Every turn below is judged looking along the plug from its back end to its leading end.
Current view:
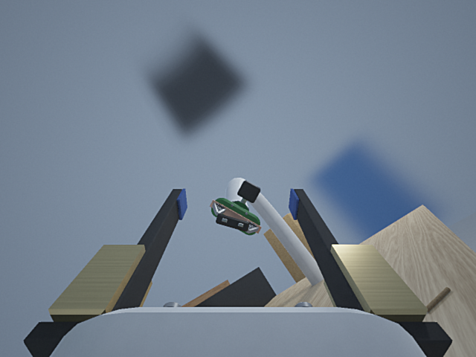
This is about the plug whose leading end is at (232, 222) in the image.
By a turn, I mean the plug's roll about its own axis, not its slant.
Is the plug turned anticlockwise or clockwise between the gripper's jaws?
clockwise
